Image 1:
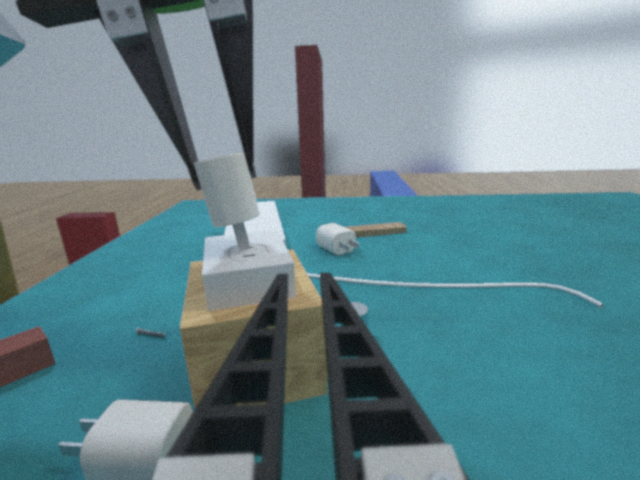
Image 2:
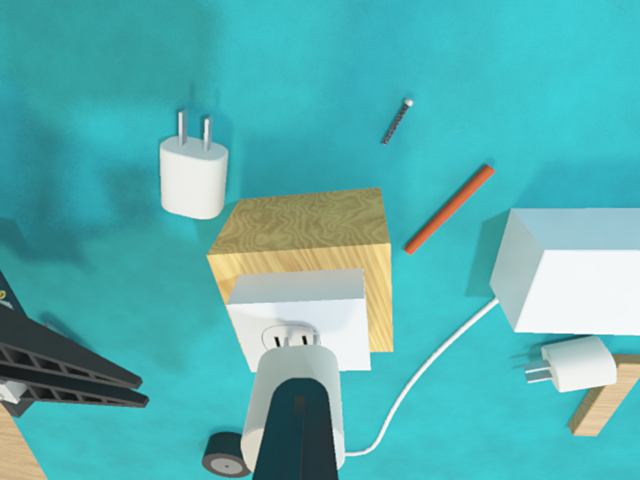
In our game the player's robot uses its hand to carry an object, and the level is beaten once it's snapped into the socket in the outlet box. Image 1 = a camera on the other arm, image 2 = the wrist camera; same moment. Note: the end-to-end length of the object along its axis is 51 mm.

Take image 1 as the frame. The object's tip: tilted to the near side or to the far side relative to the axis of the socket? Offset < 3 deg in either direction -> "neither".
Near side
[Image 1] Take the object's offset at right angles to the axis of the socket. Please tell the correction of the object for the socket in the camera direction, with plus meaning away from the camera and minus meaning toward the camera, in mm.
-5 mm
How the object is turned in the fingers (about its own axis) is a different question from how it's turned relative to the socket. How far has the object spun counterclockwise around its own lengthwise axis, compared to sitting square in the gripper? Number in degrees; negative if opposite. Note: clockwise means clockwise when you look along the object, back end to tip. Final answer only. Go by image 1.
5
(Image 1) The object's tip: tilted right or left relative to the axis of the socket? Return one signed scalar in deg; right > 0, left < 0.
9
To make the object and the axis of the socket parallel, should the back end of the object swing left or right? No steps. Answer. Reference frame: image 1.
Right
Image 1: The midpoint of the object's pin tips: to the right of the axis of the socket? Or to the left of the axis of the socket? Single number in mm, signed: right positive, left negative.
-2
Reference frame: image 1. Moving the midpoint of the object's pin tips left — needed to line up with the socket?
No
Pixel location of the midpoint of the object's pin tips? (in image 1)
(244, 247)
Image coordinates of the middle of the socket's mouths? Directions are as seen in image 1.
(248, 251)
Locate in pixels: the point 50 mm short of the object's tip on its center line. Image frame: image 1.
(220, 159)
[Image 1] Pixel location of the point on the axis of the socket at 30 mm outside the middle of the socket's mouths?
(242, 199)
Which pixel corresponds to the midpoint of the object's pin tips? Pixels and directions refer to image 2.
(301, 340)
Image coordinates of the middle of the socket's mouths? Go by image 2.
(291, 341)
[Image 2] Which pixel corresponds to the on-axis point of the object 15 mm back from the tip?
(299, 366)
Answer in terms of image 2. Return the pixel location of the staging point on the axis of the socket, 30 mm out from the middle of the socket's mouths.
(279, 404)
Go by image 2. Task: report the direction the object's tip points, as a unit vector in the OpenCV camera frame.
[0.00, -0.40, 0.92]
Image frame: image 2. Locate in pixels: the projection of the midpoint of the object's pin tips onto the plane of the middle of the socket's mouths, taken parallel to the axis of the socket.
(301, 338)
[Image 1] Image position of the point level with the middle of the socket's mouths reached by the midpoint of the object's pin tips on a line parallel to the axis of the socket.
(245, 248)
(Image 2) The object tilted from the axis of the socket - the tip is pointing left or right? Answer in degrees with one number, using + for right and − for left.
-3
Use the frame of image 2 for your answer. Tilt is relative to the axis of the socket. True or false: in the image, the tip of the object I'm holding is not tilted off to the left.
False
